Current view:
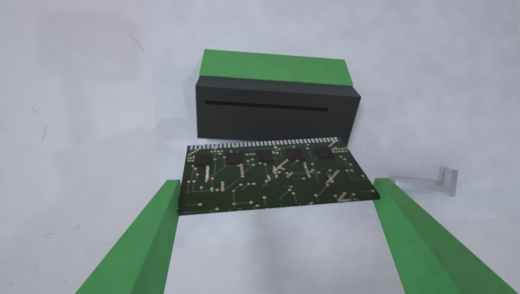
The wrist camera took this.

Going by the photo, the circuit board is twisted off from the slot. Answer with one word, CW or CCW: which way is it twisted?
CCW

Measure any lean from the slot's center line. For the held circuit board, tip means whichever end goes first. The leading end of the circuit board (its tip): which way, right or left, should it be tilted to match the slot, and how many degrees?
Right, 5°

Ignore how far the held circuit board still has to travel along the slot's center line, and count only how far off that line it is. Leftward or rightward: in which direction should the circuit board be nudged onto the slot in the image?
Rightward

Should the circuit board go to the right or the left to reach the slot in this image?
The right
